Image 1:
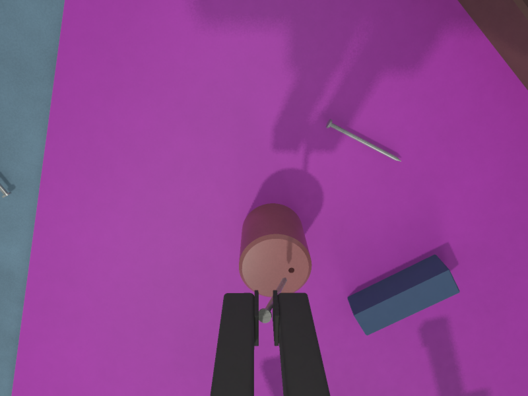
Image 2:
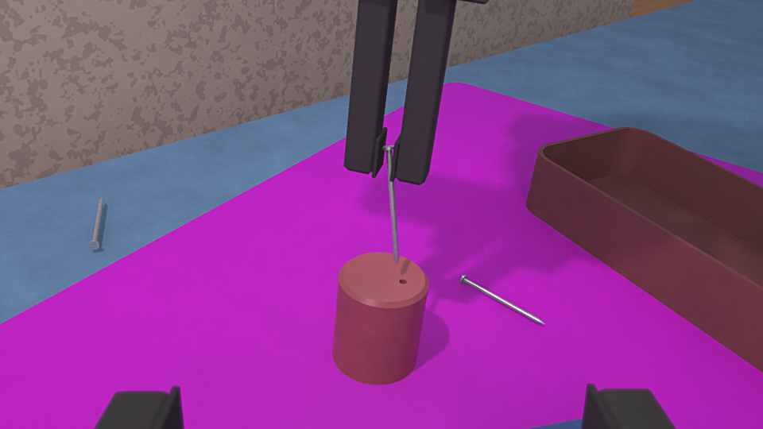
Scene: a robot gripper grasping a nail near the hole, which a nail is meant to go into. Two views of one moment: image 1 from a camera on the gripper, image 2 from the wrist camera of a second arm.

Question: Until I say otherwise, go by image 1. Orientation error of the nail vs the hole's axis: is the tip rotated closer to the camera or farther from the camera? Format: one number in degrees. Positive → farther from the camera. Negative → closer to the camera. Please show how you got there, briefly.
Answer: Tip at [285, 277]
30 mm back along its center line: [273, 300]
If it were straight, that would be at [291, 320]
The difference has a component of 19.3 px closer to the camera
At about 2.15 px/mm, that's 19.3 / 2.15 = 9.0 mm
Its back end leans asin(9.0 / 30) = 17° that way, so its tip points farther from the camera
Final answer: 17

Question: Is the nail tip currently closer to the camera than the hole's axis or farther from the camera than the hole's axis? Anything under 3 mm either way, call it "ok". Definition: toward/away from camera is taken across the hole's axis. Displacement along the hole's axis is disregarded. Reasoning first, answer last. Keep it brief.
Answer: Image 1: tip at [285, 277], hole at [291, 270]
Image 2: tip at [396, 265], hole at [403, 281]
Let g be the gap along the axis, d the offset away from image 1's camera, and s the offset to the right in image 1
s ≈ -3.1 mm
In image 1 it looks 3.0 mm out along the axis: 0.53 g + 0.85 d + 0.01 s = 3.0
In image 2 it looks 5.9 mm out along the axis: 0.8 g - 0.59 d + 0.01 s = 5.9
Solving: g = 6.9 mm, d = -0.7 mm
Final answer: ok

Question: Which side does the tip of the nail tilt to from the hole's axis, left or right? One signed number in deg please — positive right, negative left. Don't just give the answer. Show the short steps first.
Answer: Tip at [285, 277]
30 mm back along its center line: [273, 300]
If it were straight, that would be at [291, 320]
The difference has a component of 15.0 px left
At about 2.59 px/mm, that's 15.0 / 2.59 = 5.8 mm
Its back end leans asin(5.8 / 30) = 11° that way, so its tip points right
Final answer: 11

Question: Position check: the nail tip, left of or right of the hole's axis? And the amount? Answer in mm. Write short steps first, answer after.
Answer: Tip at [285, 277], hole at [291, 270]
Gap along the axis ≈ 6.8 mm
Pushed straight in, it lands at [284, 270]
Its miss has a component of 6.6 px left
Scale that way ≈ 2.09 px/mm
Offset = 6.6 / 2.09 = 3.2 mm
Final answer: Left, 3.2 mm
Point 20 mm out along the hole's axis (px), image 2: [409, 238]
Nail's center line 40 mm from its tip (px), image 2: [389, 160]
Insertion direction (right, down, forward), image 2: [-0.10, 0.85, 0.52]
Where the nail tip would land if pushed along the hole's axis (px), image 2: [395, 279]
